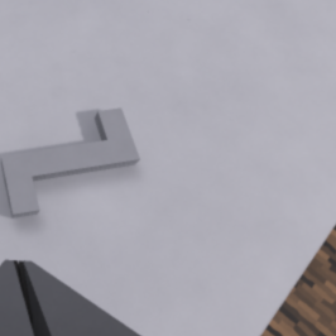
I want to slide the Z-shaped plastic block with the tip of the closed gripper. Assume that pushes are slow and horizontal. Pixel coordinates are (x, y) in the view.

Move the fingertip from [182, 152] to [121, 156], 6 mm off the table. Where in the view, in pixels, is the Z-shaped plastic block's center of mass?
[69, 160]

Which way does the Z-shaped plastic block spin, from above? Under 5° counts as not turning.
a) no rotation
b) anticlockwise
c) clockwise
a
